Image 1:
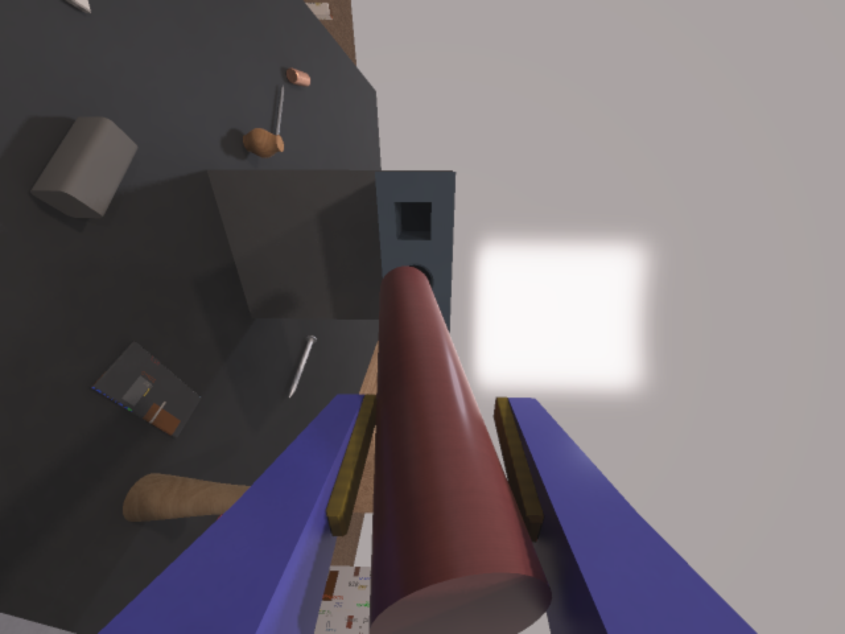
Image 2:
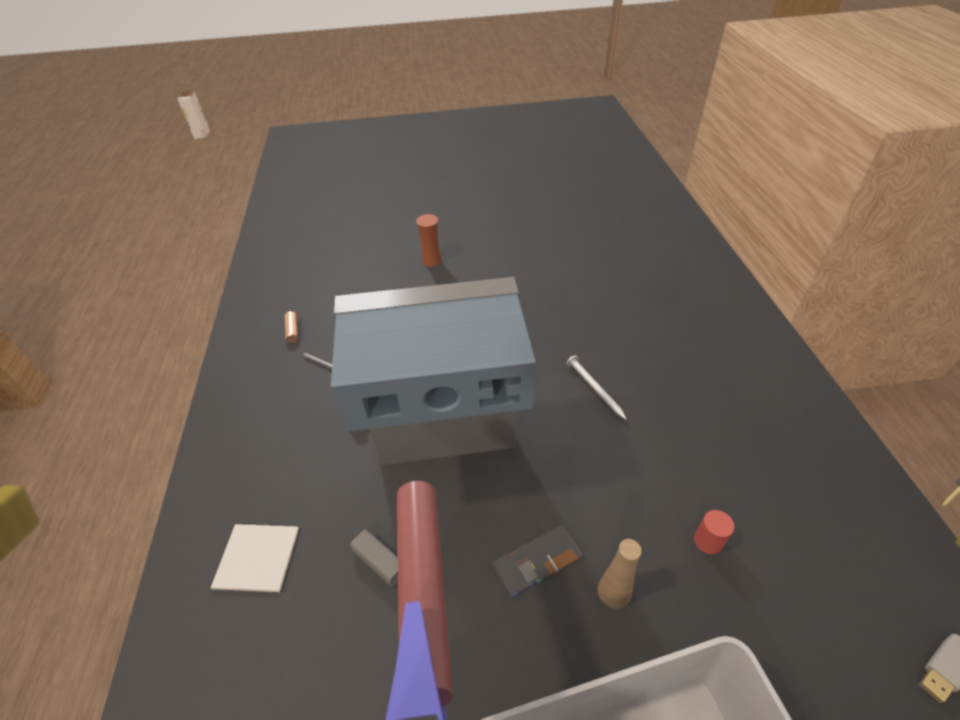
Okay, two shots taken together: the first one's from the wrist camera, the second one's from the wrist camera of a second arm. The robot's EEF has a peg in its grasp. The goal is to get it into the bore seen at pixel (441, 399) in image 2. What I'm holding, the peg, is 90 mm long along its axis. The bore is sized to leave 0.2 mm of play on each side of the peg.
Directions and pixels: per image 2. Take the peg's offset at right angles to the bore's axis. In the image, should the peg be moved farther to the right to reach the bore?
Yes

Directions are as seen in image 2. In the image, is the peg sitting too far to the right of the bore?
No

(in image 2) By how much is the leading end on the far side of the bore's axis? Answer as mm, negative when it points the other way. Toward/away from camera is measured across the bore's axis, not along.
0

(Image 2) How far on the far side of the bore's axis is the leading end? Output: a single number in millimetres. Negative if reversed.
0

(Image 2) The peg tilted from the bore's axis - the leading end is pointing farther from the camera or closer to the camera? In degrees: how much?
Farther, 9 degrees
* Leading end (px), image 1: [405, 290]
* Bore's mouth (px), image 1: [414, 282]
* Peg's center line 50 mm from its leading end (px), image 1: [419, 373]
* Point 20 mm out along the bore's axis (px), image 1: [411, 295]
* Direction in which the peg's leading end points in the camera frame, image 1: [-0.14, -0.46, 0.88]
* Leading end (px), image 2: [416, 494]
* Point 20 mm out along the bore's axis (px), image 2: [444, 428]
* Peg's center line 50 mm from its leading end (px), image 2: [421, 592]
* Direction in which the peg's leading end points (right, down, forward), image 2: [-0.13, -0.59, 0.79]
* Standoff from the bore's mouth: 57 mm
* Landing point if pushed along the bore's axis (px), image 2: [411, 402]
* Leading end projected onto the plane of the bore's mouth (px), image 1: [415, 252]
